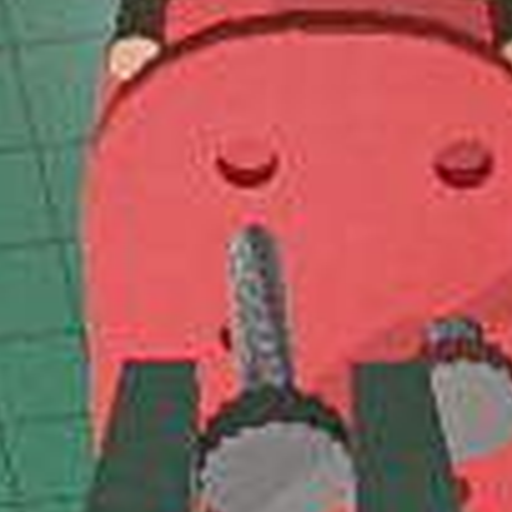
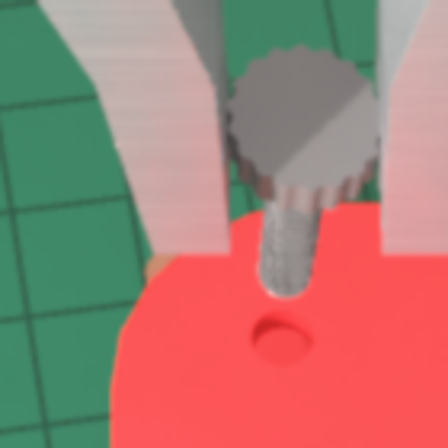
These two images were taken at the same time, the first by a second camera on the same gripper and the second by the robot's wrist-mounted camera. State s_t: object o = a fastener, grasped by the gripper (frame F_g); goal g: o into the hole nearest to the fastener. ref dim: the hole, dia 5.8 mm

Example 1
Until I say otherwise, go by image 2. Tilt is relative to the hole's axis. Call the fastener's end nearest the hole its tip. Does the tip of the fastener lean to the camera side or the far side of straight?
It leans to the far side, by 5°.

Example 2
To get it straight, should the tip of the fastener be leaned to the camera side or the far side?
Lean it 5° to the camera side.

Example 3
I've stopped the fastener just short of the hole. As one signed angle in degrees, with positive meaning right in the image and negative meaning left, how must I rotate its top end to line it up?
-4°

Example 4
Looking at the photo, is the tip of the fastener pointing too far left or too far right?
It's pointing too far left.

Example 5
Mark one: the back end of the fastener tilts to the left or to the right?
right
